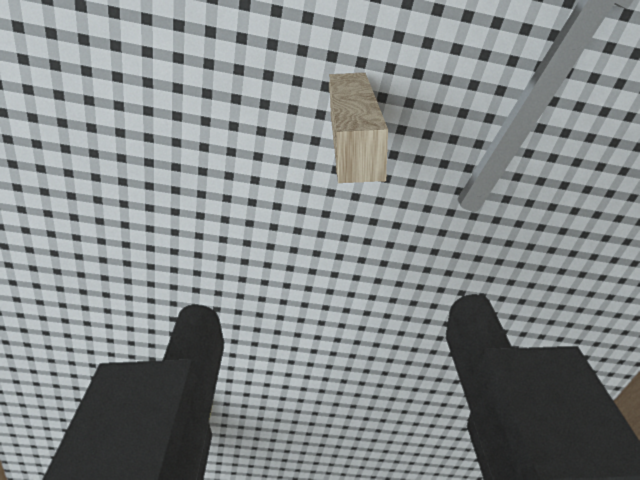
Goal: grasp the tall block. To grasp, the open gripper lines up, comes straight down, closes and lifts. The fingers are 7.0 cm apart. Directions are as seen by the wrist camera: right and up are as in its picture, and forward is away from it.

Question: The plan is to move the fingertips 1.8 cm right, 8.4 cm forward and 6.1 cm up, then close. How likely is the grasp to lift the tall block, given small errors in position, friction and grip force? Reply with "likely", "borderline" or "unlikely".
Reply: borderline

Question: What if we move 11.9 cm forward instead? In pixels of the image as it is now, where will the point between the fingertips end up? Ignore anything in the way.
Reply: [327, 284]

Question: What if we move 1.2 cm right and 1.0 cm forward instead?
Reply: [369, 317]

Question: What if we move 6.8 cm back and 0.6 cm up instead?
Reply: [347, 359]

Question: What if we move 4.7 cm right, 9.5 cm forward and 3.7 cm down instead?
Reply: [418, 361]

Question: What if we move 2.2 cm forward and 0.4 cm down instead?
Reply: [332, 322]

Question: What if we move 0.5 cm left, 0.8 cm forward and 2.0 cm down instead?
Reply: [317, 378]

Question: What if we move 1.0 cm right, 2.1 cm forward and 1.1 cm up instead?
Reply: [360, 281]

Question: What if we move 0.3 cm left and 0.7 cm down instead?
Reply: [324, 345]
